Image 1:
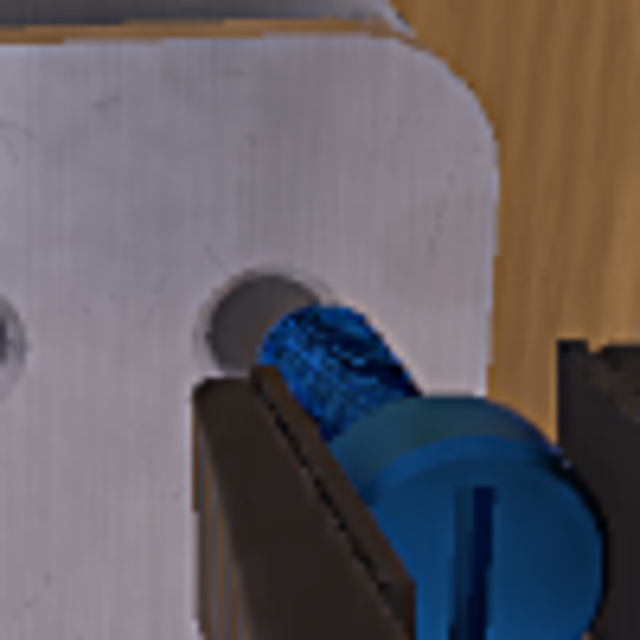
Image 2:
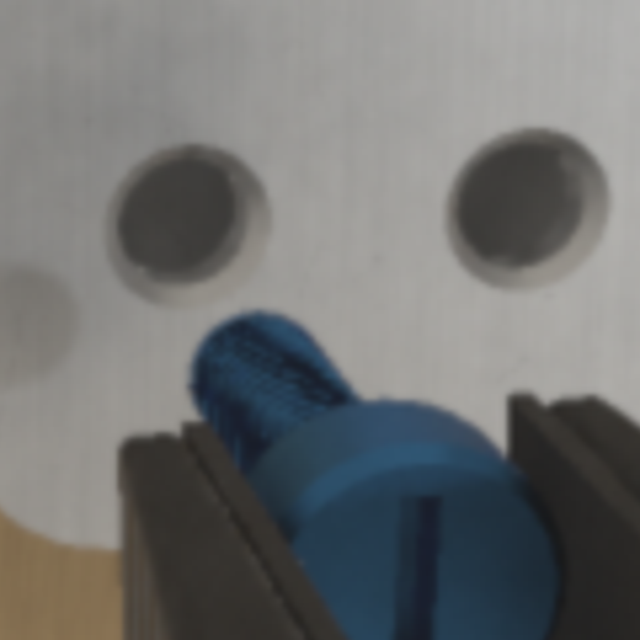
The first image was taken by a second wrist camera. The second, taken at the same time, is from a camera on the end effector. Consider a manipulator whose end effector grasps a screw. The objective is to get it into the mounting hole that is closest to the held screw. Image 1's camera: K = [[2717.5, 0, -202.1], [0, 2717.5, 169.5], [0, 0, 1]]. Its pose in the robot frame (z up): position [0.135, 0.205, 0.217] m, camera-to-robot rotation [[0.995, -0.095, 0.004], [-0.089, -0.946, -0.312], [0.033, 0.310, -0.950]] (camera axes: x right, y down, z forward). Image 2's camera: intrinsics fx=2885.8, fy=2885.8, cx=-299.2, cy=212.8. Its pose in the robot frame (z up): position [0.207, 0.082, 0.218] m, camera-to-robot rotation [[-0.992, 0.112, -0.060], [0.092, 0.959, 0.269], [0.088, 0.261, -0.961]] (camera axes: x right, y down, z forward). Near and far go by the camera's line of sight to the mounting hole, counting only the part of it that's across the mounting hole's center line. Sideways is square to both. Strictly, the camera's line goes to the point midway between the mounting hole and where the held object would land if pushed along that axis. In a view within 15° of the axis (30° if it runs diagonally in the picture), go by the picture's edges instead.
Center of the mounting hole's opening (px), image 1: [270, 339]
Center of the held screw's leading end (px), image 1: [318, 360]
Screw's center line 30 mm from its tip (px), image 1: [461, 567]
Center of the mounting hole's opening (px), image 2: [187, 227]
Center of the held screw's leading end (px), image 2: [253, 372]
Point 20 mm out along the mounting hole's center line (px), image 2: [277, 323]
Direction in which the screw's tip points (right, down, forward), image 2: [-0.06, -0.29, 0.96]
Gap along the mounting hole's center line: 14.9 mm
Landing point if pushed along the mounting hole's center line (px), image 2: [188, 297]
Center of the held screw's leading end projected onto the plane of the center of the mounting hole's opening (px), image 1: [270, 276]
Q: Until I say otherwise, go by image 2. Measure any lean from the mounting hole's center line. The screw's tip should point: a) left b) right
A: a
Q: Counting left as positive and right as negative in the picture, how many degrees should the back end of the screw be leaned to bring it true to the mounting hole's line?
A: -2°
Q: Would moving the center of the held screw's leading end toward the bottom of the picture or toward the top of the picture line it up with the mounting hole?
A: Up
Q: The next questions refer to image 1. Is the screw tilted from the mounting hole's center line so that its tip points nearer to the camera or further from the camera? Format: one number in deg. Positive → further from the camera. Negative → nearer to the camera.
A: 0
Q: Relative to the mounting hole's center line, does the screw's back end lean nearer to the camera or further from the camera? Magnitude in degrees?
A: 0 degrees
